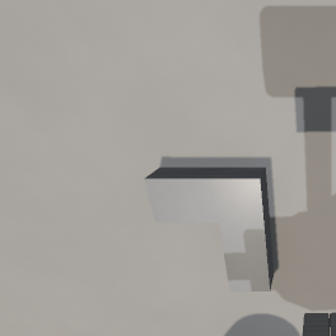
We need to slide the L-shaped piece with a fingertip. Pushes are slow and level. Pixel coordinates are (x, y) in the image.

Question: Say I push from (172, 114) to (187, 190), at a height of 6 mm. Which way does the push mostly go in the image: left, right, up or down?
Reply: down

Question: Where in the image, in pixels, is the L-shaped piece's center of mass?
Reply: (228, 220)

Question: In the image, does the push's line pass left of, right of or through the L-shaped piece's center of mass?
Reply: Left of it

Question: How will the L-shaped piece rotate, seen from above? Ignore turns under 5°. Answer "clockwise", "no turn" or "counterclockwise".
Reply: counterclockwise
